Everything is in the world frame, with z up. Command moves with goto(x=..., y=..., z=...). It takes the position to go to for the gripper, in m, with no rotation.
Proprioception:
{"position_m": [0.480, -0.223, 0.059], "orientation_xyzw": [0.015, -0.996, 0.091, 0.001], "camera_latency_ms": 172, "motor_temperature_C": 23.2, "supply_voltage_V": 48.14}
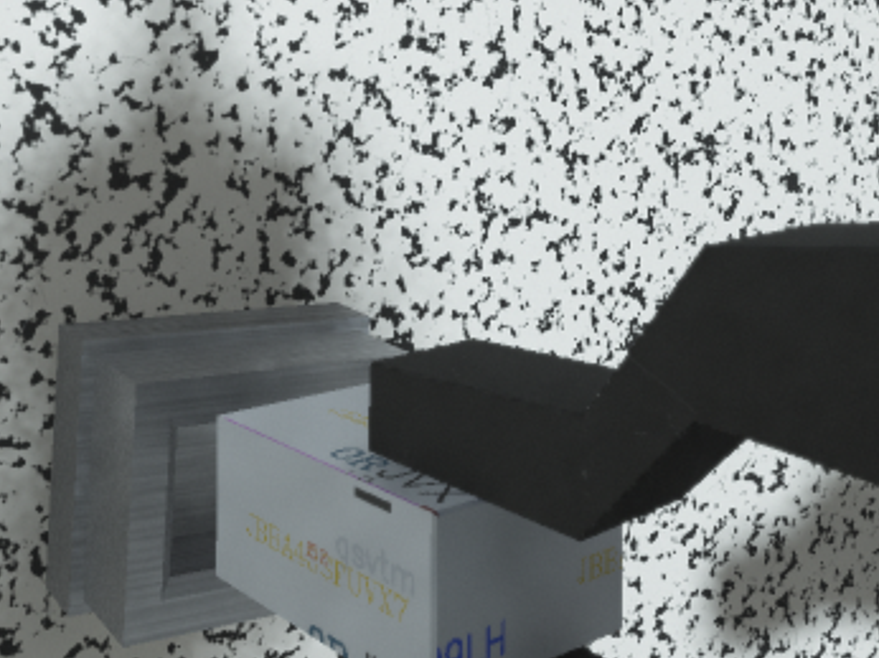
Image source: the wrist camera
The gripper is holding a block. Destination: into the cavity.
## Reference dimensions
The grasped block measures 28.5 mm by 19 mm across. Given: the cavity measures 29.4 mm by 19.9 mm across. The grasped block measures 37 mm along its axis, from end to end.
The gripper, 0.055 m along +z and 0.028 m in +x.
goto(x=0.508, y=-0.223, z=0.114)

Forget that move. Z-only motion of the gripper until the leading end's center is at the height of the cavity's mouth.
goto(x=0.480, y=-0.223, z=0.045)
